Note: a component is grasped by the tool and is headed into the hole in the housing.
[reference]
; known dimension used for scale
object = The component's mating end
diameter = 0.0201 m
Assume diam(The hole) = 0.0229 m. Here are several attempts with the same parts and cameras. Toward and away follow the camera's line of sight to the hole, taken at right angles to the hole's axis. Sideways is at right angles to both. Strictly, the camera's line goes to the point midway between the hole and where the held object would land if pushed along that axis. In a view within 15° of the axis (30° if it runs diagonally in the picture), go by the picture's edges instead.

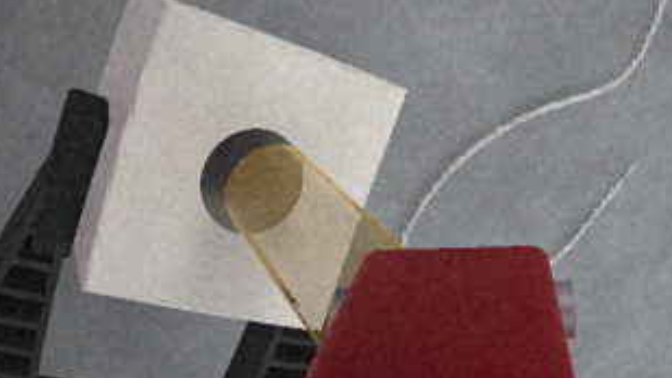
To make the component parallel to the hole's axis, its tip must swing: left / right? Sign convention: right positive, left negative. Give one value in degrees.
0.0

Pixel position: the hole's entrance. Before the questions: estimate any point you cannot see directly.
(252, 182)

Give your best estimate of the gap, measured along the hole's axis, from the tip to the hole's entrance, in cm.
0.65 cm

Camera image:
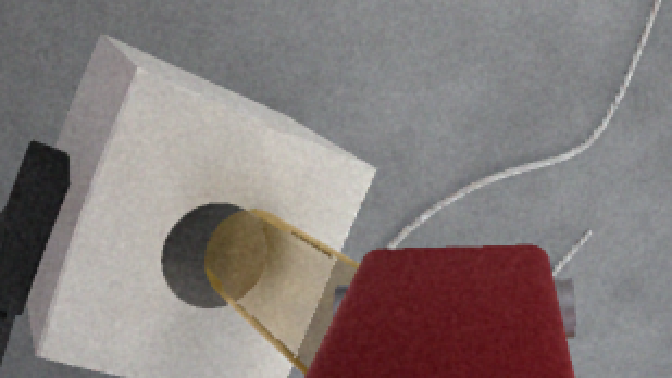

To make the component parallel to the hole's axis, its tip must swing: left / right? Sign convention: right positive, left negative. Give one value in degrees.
2.9

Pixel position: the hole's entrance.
(215, 256)

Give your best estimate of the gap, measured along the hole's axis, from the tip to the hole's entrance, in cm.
0.14 cm

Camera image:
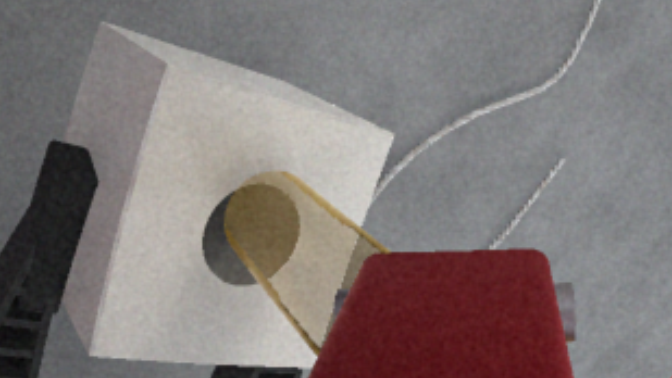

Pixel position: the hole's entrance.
(252, 236)

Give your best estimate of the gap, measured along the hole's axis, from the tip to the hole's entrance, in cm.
0.36 cm

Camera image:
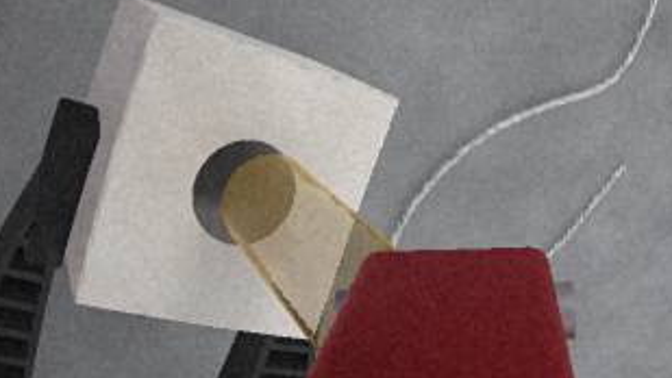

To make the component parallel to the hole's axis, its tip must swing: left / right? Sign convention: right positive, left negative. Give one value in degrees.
0.0

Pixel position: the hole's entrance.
(244, 193)

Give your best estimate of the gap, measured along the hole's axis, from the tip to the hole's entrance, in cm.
0.59 cm

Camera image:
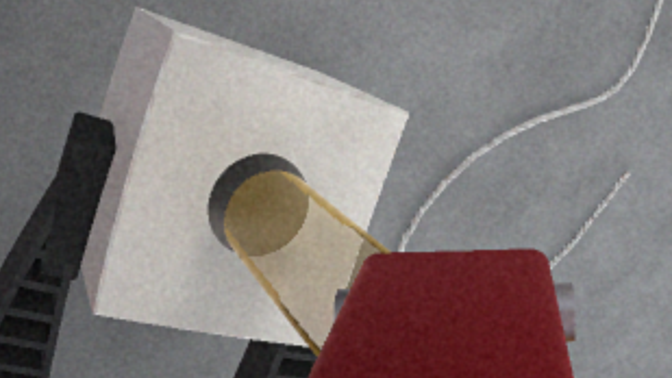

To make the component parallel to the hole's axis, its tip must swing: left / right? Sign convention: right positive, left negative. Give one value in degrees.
0.0

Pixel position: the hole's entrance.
(259, 206)

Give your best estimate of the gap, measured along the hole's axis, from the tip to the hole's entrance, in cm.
0.69 cm

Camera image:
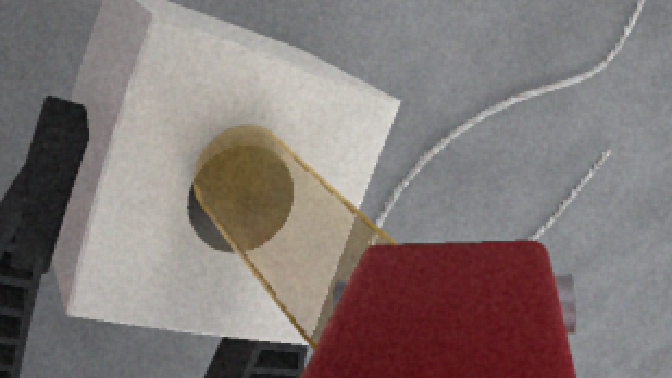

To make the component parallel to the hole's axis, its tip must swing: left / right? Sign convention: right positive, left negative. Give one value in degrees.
2.0

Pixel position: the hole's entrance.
(241, 200)

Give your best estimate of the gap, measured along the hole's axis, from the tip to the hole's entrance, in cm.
0.10 cm

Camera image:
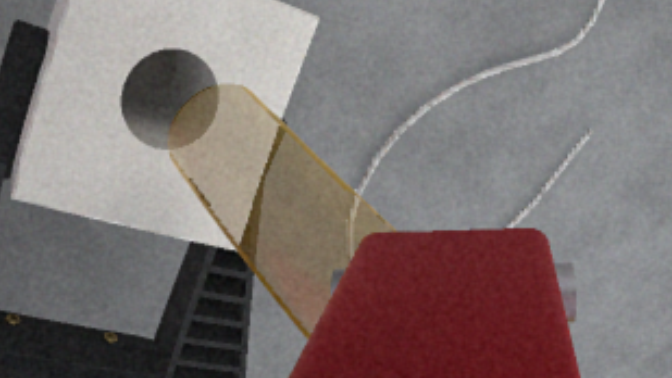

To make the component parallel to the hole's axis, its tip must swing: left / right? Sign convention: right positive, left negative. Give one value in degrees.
8.0

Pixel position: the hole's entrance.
(170, 99)

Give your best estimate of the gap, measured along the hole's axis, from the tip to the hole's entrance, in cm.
3.16 cm

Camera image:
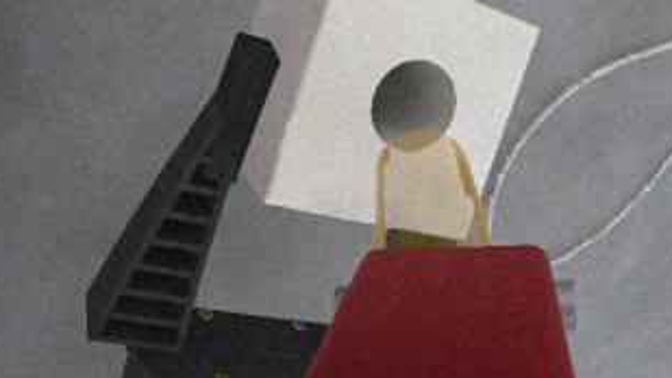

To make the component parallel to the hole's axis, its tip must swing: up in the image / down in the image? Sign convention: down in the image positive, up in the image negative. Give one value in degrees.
15.9

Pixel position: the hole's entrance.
(414, 106)

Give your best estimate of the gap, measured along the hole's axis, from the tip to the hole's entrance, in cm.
2.33 cm
